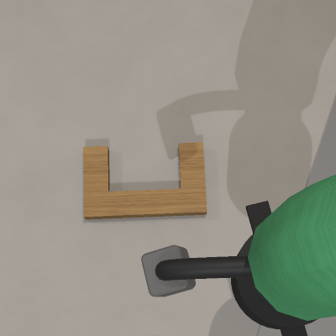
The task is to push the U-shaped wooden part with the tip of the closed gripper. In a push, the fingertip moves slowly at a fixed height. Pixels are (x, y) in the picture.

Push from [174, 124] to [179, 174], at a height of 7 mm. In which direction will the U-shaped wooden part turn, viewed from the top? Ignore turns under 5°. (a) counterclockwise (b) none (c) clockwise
c
